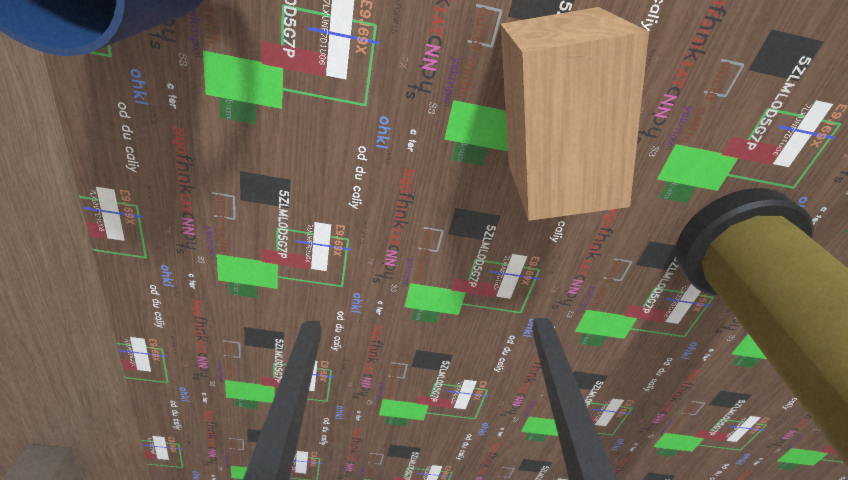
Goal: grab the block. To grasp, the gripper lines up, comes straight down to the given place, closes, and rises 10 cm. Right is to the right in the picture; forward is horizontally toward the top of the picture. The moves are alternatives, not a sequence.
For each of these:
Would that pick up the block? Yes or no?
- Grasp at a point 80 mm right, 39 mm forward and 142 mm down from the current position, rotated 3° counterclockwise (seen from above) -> Yes
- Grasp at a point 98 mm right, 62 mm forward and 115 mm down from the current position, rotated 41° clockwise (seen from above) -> No
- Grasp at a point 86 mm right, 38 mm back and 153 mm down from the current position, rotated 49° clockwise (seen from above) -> No
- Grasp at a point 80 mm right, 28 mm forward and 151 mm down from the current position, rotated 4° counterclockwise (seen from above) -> Yes
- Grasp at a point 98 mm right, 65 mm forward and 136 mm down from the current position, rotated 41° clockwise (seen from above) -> No
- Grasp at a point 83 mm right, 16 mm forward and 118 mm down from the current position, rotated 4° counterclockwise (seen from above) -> Yes
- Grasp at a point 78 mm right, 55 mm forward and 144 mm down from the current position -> Yes
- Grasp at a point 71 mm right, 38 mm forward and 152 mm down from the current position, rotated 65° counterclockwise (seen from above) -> No
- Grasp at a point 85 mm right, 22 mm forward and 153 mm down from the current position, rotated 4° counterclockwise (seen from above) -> Yes
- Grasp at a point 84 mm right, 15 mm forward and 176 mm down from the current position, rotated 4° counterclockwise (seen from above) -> Yes
